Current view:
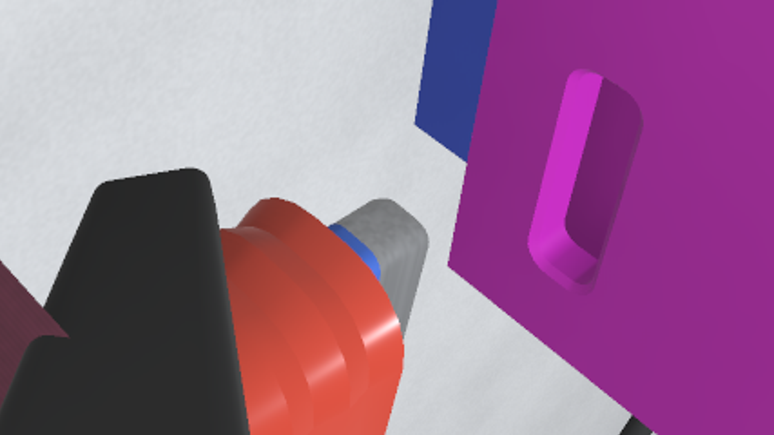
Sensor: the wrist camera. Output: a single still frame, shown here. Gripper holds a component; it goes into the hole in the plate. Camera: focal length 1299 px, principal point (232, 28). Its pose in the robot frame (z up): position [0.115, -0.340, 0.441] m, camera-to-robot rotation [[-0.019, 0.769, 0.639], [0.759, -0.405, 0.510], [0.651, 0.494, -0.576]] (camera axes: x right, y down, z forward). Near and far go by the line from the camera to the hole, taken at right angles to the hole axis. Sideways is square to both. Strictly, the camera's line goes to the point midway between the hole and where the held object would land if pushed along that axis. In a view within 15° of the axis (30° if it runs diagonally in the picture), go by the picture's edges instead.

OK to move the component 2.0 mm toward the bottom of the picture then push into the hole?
Not yet. Swing the component's rear end 4° away from the viewer, pivoting on its leading end. Then make that move, and slide it straight in.

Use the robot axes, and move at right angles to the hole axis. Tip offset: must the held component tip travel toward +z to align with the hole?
Yes

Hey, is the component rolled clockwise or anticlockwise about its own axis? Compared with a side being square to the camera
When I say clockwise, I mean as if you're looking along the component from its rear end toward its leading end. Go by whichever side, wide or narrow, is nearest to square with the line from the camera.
Anticlockwise

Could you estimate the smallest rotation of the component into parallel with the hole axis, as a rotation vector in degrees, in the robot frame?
[0, 0, 4]

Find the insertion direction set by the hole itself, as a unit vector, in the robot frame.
[0.00, 1.00, 0.00]

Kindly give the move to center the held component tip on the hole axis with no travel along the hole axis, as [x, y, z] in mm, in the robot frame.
[0.5, 0.0, 2.0]

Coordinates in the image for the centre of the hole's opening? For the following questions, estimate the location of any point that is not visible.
(581, 188)

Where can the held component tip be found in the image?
(382, 307)

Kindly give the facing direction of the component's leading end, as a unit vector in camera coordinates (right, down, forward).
[0.75, -0.35, 0.56]

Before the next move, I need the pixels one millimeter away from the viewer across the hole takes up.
6.7

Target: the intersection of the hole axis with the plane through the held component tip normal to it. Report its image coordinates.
(398, 324)

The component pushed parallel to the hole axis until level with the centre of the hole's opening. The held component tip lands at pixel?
(565, 173)

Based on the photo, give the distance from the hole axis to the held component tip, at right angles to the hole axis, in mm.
2.0 mm
